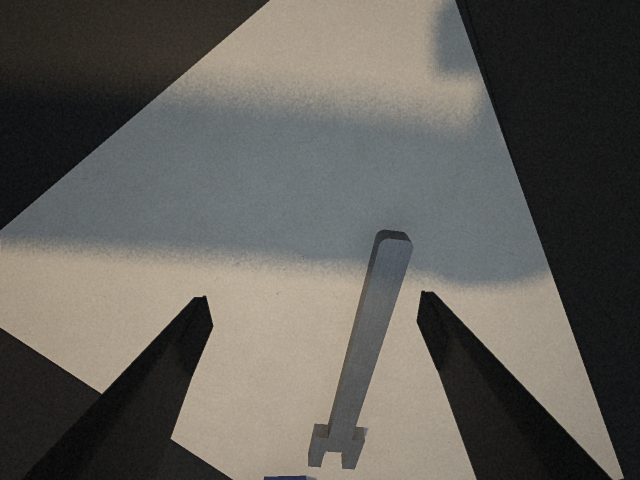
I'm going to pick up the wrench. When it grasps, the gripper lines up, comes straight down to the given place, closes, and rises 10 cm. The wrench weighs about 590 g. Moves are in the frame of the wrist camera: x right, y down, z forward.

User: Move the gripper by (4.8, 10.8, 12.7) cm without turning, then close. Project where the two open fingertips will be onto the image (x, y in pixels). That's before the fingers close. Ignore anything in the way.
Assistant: (320, 403) and (426, 400)

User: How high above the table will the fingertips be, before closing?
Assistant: 0.8 cm

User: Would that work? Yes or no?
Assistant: Yes

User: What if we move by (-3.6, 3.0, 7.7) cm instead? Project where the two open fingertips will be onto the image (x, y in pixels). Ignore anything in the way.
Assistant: (197, 327) and (328, 324)

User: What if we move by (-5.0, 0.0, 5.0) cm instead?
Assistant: (156, 291) and (307, 287)

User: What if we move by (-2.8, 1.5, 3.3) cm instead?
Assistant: (181, 325) and (347, 321)

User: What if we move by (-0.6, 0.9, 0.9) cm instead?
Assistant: (204, 326) and (399, 321)
